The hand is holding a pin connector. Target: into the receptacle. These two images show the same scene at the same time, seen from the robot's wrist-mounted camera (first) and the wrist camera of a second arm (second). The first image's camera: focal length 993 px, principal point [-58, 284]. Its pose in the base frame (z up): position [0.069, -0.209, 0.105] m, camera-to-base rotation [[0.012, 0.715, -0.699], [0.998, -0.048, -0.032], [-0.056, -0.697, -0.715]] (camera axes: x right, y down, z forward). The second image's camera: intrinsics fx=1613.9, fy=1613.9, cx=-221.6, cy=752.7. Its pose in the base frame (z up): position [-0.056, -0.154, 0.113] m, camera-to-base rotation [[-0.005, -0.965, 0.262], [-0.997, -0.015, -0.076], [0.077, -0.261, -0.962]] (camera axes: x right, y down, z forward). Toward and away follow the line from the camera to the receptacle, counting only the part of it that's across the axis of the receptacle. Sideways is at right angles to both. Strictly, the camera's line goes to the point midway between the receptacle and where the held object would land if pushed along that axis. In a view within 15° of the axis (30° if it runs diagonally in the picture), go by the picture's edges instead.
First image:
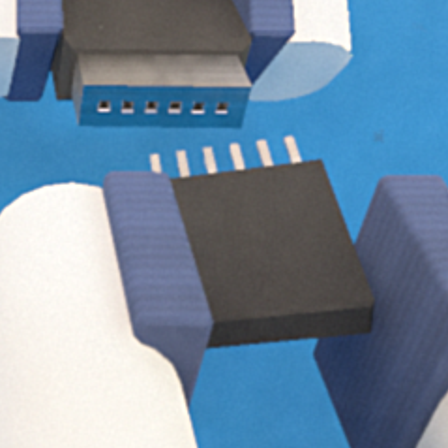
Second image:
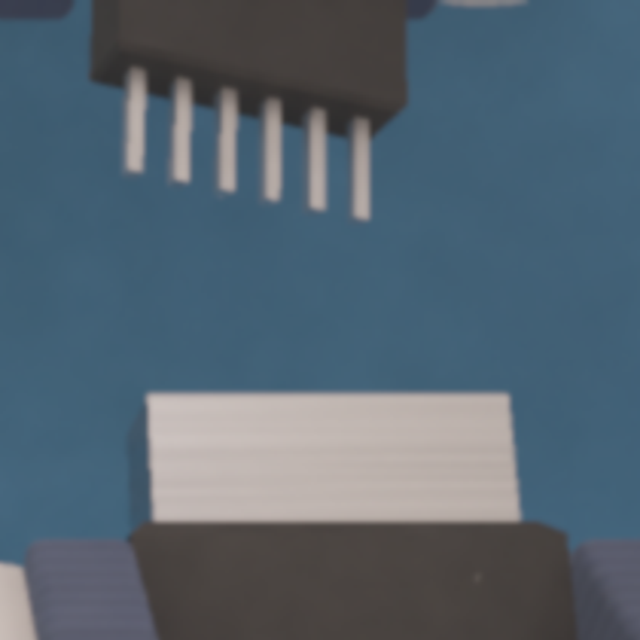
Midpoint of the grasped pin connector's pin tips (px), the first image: [220, 149]
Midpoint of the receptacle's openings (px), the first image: [163, 106]
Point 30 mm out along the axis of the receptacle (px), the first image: [225, 296]
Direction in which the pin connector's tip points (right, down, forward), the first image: [0.07, -0.67, 0.74]
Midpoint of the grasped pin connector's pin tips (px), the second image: [246, 198]
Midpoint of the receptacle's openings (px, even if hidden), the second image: [311, 415]
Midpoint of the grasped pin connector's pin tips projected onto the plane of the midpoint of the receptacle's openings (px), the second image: [258, 399]
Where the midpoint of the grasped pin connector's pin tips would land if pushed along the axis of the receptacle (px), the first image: [198, 90]
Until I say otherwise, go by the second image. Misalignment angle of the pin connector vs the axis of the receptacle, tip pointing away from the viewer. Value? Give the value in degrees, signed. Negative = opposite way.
-2
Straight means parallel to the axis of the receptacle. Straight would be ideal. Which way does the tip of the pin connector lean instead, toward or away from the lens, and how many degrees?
Toward the lens, 2°
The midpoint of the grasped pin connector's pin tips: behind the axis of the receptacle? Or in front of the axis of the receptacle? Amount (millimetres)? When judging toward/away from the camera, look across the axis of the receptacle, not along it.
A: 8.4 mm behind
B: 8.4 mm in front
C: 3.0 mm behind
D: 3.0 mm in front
D
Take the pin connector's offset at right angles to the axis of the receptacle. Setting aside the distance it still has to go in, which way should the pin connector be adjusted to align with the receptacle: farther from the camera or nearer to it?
Farther
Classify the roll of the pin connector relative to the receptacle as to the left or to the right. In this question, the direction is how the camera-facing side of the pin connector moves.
Right
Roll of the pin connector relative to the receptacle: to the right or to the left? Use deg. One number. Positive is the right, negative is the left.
13
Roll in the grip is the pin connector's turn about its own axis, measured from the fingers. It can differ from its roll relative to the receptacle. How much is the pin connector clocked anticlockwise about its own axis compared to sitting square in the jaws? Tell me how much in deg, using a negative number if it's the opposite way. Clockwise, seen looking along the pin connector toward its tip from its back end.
13
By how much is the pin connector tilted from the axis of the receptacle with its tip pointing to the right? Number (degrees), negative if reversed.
-4
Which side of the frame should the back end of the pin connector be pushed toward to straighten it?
Left
